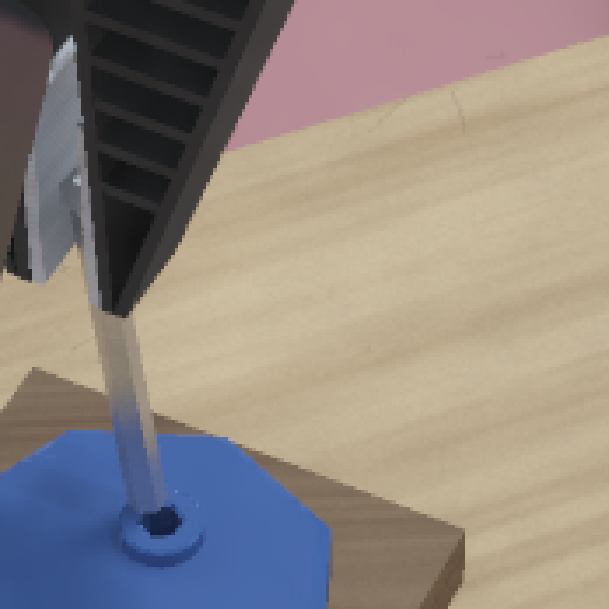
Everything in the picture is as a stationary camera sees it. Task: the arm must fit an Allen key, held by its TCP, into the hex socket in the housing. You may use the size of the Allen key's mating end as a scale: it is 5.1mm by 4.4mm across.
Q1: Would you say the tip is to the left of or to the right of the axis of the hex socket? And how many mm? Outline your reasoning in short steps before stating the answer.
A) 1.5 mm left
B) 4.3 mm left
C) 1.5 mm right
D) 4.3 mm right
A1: Tip at (148, 502), hex socket at (161, 520)
Gap along the axis ≈ 0.5 mm
Pushed straight in, it lands at (148, 505)
Its miss has a component of 11.9 px left
Scale that way ≈ 7.94 px/mm
Offset = 11.9 / 7.94 = 1.5 mm
So: A
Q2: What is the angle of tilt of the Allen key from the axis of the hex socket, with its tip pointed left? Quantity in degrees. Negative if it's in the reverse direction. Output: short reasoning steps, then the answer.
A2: Tip at (148, 502)
20 mm back along its center line: (125, 383)
If it were straight, that would be at (143, 398)
The difference has a component of 17.0 px left
At about 8.15 px/mm, that's 17.0 / 8.15 = 2.1 mm
Its upper end leans asin(2.1 / 20) = 6° that way, so its tip points right
So: -6
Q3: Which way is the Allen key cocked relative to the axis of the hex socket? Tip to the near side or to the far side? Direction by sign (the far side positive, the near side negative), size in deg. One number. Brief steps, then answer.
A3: If it were straight, the Allen key would be seen about 40° from end-on
It's seen about 48° from end-on
Its upper end leans 48 - 40 = 8° to the far side, so its tip points to the near side
So: -8
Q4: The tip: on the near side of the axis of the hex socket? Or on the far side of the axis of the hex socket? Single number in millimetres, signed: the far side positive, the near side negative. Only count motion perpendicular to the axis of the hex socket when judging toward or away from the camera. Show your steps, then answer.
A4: Tip at (148, 502), hex socket at (161, 520)
Gap along the axis ≈ 0.5 mm
Pushed straight in, it lands at (148, 505)
Its miss has a component of 15.1 px to the far side
Scale that way ≈ 6.12 px/mm
Offset = 15.1 / 6.12 = 2.5 mm
So: 2.5
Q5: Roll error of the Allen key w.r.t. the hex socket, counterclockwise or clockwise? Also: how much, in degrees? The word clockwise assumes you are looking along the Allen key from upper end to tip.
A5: 1° clockwise
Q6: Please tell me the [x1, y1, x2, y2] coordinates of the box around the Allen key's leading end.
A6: [129, 490, 167, 515]
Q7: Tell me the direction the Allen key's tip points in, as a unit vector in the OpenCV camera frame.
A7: [0.12, 0.75, 0.65]
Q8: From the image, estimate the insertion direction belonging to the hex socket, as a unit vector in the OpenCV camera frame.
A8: [0.01, 0.66, 0.75]
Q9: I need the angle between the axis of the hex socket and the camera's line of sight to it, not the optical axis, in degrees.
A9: 39
